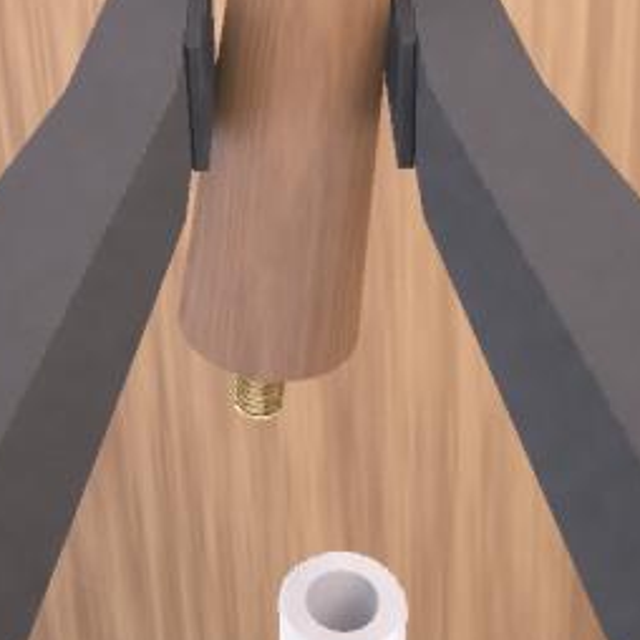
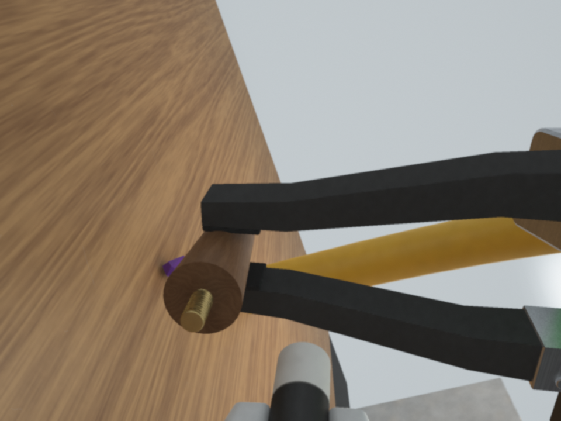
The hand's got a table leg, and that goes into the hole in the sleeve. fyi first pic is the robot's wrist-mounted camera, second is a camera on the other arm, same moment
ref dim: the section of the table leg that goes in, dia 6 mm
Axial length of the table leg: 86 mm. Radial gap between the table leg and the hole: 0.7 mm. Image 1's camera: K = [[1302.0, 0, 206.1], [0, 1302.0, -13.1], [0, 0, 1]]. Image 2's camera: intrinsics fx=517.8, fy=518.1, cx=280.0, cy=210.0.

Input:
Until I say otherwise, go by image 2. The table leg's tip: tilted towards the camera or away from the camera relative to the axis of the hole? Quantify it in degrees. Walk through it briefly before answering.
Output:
Tip at (191, 322)
50 mm back along its center line: (226, 245)
If it were straight, that would be at (231, 226)
The difference has a component of 18.2 px away from the camera
At about 2.64 px/mm, that's 18.2 / 2.64 = 6.9 mm
Its tail end leans asin(6.9 / 50) = 8° that way, so its tip points towards the camera
=> 8 degrees towards
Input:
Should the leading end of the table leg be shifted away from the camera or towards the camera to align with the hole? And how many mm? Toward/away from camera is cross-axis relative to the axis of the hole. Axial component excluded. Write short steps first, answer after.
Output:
Image 2: tip at (191, 322), hole at (304, 361)
Image 1: tip at (257, 403), hole at (342, 600)
Let g be the gap along the axis, d the offset away from image 2's camera, and s the offset to the right in image 2
s ≈ -28.5 mm
In image 2 it looks 6.2 mm out along the axis: 0.67 g - 0.73 d - 0.12 s = 6.2
In image 1 it looks -9.8 mm across the axis (right is positive): 0.97 d + 0.23 s = -9.8
Solving: g = 0.5 mm, d = -3.3 mm
=> 3.3 mm away
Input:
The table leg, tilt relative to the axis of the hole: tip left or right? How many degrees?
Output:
0 degrees
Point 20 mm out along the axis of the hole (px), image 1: (340, 447)
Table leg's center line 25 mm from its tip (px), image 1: (280, 226)
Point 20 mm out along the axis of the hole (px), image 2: (308, 311)
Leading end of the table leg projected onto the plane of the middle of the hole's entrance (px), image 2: (191, 323)
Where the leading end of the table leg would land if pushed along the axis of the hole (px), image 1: (257, 407)
